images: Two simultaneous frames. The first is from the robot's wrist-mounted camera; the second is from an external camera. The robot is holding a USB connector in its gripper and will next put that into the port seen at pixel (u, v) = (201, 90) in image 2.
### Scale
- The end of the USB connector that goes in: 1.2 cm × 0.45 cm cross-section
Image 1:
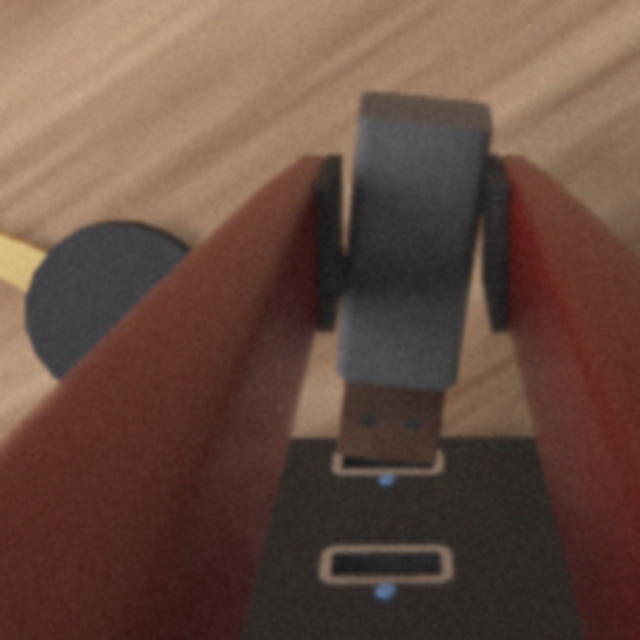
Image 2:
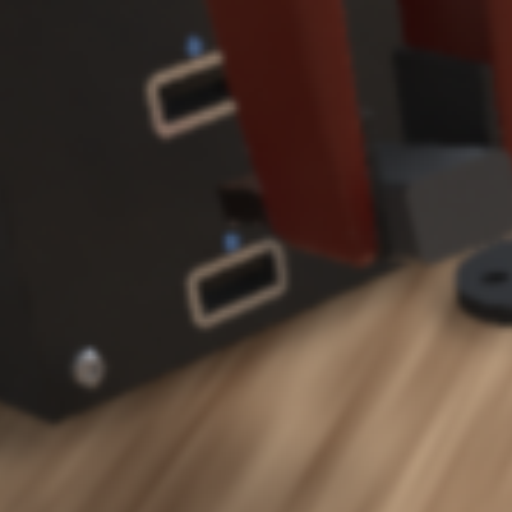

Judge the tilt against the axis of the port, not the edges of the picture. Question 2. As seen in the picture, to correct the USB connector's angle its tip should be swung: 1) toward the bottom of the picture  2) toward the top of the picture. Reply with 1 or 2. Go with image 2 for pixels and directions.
2

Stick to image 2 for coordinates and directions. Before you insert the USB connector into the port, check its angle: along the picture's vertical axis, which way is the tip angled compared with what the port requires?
Down

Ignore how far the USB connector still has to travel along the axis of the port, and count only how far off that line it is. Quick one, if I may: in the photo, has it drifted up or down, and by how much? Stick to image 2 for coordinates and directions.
Down, 9.4 mm

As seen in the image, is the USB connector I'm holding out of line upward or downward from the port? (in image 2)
downward

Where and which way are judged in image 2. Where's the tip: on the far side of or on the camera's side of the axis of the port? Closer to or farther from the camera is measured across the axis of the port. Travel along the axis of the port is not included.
far side

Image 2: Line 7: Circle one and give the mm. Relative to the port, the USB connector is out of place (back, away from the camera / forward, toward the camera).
Back, away from the camera, 5.4 mm

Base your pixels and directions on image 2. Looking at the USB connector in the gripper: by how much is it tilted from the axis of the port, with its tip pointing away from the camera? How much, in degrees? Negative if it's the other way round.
10
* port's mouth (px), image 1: [386, 564]
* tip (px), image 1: [386, 449]
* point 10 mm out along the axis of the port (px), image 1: [386, 484]
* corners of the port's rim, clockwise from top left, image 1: [332, 552], [441, 551], [443, 576], [329, 577]
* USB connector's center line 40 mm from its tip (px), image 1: [422, 141]
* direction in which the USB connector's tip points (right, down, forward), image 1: [-0.10, 0.91, 0.41]
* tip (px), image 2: [262, 189]
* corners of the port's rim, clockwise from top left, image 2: [154, 85], [238, 54], [245, 95], [163, 127]
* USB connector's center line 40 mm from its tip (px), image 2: [447, 205]
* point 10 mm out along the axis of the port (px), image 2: [252, 103]
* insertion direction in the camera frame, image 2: [-0.71, -0.31, 0.64]
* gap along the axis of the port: 8.8 mm
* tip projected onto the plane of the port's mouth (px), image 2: [217, 176]
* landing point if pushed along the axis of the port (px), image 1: [387, 514]
